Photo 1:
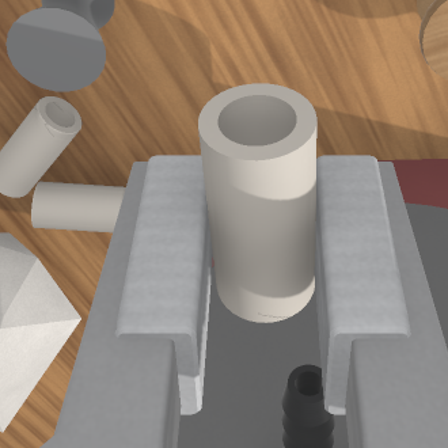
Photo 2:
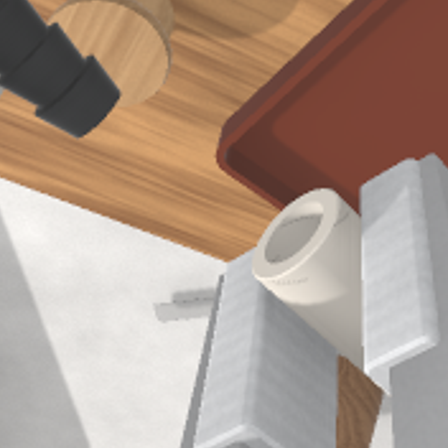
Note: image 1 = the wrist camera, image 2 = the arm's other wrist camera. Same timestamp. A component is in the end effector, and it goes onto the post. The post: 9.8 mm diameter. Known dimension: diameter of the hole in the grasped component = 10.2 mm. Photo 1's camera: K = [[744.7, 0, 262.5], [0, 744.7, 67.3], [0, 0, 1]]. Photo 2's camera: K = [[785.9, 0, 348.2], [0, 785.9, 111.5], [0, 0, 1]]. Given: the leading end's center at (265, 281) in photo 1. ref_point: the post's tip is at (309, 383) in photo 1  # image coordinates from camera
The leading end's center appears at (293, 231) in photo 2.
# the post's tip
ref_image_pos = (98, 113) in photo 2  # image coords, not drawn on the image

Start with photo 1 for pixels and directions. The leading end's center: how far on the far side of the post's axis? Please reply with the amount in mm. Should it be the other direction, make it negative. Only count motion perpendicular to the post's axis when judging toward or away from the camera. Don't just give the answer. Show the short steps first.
Photo 1: leading end at (265, 281), post at (309, 383)
Photo 2: leading end at (293, 231), post at (98, 113)
Let g be the gap along the axis, d the offset away from photo 1's camera, and s the offset to the right in photo 1
s ≈ -7.0 mm
In photo 1 it looks 14.3 mm out along the axis: 0.56 g + 0.83 d + 0.04 s = 14.3
In photo 2 it looks 28.8 mm out along the axis: 0.97 g - 0.19 d - 0.13 s = 28.8
Solving: g = 28.4 mm, d = -1.6 mm
Final answer: -1.6

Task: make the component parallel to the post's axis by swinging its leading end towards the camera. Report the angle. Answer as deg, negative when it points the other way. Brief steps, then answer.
If it were straight, the component would be seen about 41° from end-on
It's seen about 38° from end-on
Its tail end leans 41 - 38 = 3° towards the camera, so its leading end points away from the camera
Final answer: +3

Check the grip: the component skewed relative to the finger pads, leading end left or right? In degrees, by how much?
2 degrees right

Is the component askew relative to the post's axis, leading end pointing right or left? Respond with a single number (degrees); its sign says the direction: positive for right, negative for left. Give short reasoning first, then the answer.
Leading end at (265, 281)
30 mm back along its center line: (258, 135)
If it were straight, that would be at (261, 126)
The difference has a component of 2.6 px left
At about 7.57 px/mm, that's 2.6 / 7.57 = 0.3 mm
Its tail end leans asin(0.3 / 30) = 1° that way, so its leading end points right
Final answer: +1
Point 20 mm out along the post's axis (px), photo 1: (310, 308)
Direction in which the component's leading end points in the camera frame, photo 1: [0.04, 0.81, 0.59]
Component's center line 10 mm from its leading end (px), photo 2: (341, 276)
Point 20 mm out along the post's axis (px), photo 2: (212, 212)
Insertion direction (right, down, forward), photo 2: [-0.62, -0.65, -0.44]
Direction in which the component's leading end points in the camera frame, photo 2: [-0.63, -0.68, -0.39]
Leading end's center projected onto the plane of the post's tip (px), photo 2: (135, 90)
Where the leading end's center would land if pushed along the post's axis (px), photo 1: (269, 391)
